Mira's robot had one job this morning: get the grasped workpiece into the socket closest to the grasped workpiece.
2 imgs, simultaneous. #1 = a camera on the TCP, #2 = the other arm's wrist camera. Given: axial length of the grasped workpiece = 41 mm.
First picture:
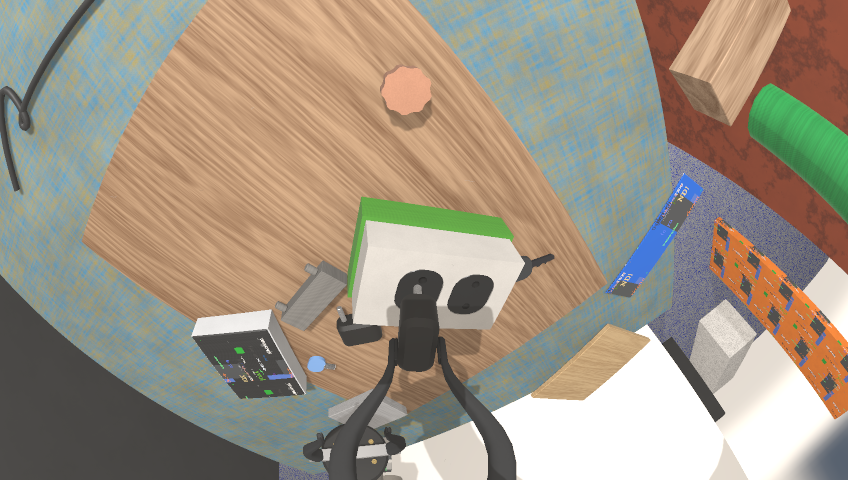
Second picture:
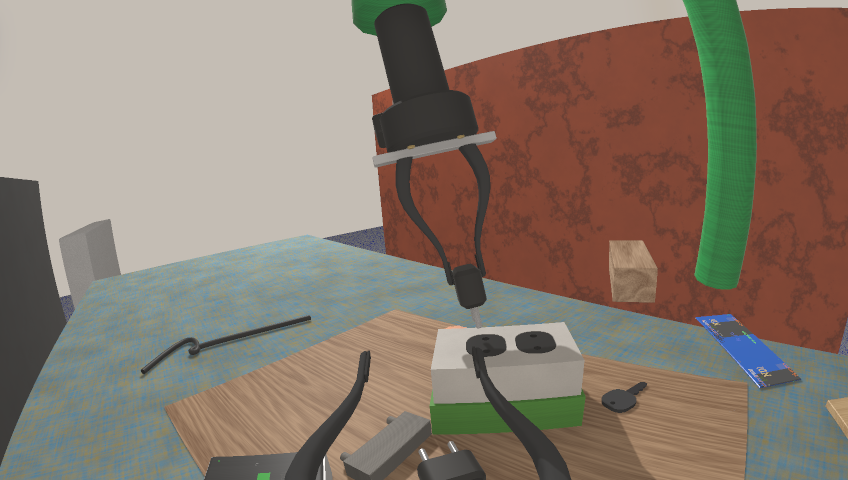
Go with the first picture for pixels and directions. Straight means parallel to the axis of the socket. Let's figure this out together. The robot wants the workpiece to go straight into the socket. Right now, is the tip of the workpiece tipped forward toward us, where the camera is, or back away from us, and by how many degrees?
Back away from us, 12 degrees.
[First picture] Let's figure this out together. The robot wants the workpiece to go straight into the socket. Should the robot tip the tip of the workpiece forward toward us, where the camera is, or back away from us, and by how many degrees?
Forward toward us, 12 degrees.
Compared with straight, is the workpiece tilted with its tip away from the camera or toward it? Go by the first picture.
It's tilted with its tip away from the camera.
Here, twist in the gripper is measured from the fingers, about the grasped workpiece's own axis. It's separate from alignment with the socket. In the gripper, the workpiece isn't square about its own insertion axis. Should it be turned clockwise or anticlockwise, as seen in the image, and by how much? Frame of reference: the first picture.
anticlockwise, 7°
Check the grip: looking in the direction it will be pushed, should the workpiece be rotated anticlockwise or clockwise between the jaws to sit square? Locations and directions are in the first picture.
It should be rotated anticlockwise between the jaws.
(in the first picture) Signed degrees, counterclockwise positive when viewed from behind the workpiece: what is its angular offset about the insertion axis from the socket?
+8
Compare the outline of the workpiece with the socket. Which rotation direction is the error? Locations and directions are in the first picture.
Counterclockwise
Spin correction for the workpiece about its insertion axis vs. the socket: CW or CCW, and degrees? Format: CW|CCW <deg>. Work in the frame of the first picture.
CW 8
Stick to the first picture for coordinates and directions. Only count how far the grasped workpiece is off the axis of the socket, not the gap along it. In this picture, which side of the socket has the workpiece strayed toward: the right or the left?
It has strayed toward the left.
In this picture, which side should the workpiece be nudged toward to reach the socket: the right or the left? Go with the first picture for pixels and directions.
It should be nudged toward the right.
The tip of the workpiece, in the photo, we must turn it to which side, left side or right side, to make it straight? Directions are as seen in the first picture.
left
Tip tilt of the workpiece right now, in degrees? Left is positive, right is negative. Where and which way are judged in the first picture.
-6°
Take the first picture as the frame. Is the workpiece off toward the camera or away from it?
toward
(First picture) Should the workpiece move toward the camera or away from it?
away
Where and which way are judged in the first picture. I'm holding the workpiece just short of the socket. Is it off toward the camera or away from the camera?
It's off toward the camera.
